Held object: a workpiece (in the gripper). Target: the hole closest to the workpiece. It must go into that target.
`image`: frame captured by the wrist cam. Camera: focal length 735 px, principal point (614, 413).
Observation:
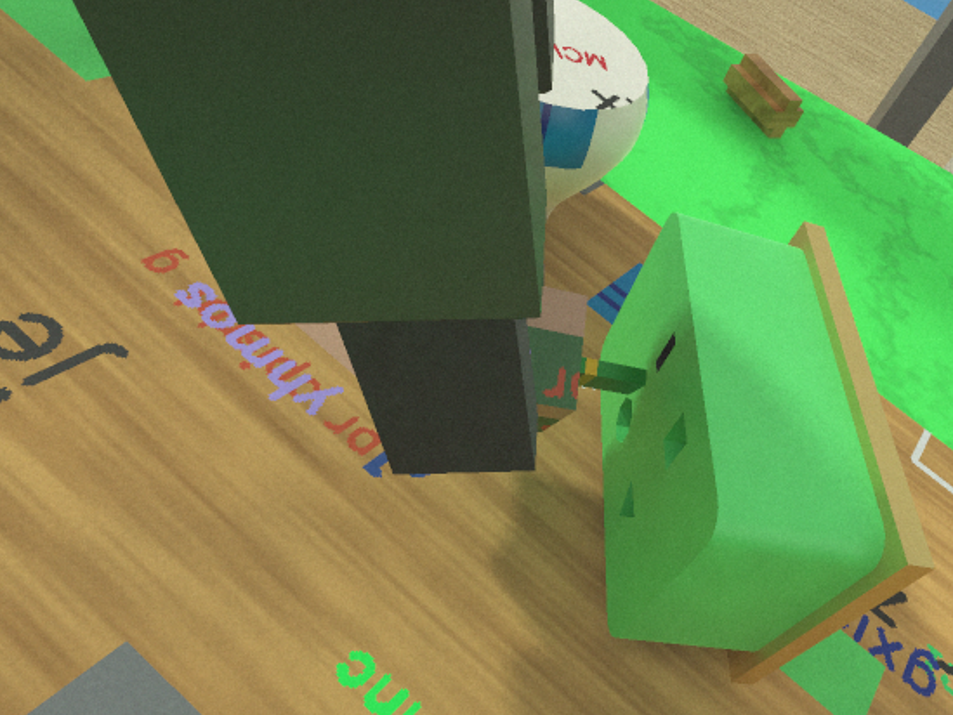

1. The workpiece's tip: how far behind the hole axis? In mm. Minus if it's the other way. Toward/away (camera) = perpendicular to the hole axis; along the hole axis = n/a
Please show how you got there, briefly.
Leading end at (638, 382), hole at (665, 352)
Gap along the axis ≈ 3.7 mm
Pushed straight in, it lands at (657, 386)
Its miss has a component of 0.9 px away from the viewer
Scale that way ≈ 1.93 px/mm
Offset = 0.9 / 1.93 = 0.5 mm
Final answer: 0.5
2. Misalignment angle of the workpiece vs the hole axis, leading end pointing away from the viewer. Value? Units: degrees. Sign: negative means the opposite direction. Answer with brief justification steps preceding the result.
Leading end at (638, 382)
10 mm back along its center line: (584, 372)
If it were straight, that would be at (584, 371)
The difference has a component of 0.5 px toward the viewer
At about 1.43 px/mm, that's 0.5 / 1.43 = 0.3 mm
Its tail end leans asin(0.3 / 10) = 2° that way, so its leading end points away from the viewer
Final answer: 2
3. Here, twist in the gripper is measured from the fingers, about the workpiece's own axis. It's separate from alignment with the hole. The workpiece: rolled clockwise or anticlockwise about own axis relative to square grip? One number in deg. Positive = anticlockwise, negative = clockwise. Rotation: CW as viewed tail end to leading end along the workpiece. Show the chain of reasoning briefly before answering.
Across its leading end, its midline runs from (637, 389) to (638, 375)
Square in the fingers, that would run from (638, 388) to (637, 377)
So it's rolled about 28° clockwise
Final answer: -28
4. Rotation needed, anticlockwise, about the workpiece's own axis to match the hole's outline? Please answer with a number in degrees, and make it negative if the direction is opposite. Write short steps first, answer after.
Across its leading end, its midline runs from (637, 389) to (638, 375)
Matched to the hole, that would run from (638, 388) to (637, 377)
So it's rolled about 25° clockwise
Final answer: 25
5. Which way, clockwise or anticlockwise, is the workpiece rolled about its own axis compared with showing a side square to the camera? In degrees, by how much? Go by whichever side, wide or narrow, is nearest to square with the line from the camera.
17° anticlockwise
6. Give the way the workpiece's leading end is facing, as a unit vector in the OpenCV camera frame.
[0.93, 0.16, 0.32]
